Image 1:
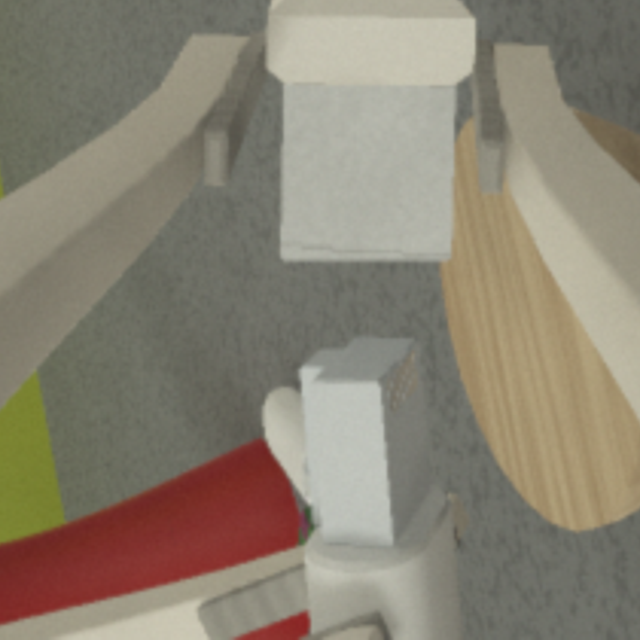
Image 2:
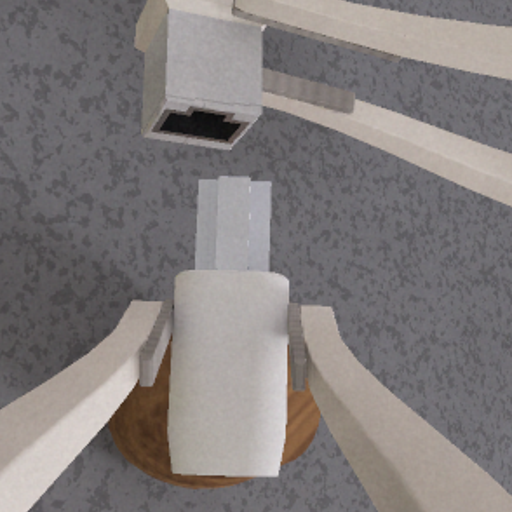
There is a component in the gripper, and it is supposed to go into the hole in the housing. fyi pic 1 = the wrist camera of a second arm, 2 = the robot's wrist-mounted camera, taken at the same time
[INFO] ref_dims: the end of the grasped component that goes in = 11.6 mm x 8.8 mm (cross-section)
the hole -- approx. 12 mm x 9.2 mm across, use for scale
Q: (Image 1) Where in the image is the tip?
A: (366, 358)
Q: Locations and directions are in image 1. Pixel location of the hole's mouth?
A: (363, 238)
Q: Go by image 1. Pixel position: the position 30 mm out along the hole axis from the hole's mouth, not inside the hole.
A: (357, 547)
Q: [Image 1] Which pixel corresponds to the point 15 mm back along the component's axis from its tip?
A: (379, 518)
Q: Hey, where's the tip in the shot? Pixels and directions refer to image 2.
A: (235, 185)
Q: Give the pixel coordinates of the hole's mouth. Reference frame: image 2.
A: (200, 126)
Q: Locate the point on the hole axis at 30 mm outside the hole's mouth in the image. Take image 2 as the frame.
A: (196, 305)
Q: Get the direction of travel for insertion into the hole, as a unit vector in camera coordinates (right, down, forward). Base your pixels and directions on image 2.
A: [0.00, -0.95, 0.32]
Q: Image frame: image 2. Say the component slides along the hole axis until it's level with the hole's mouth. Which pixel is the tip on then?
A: (235, 133)
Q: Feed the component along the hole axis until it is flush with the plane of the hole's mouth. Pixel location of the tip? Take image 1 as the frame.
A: (368, 257)
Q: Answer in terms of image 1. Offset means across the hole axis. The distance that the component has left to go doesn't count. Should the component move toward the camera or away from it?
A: away
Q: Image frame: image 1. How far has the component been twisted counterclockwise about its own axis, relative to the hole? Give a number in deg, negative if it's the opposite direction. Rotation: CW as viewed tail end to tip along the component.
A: 21
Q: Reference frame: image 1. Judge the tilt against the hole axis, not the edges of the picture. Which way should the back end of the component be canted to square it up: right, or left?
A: It should be canted left.
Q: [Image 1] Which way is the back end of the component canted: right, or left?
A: It's canted right.
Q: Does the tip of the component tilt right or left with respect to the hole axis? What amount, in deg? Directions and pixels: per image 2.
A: 1° right
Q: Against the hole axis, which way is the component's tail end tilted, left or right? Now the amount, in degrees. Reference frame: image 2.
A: 1° left
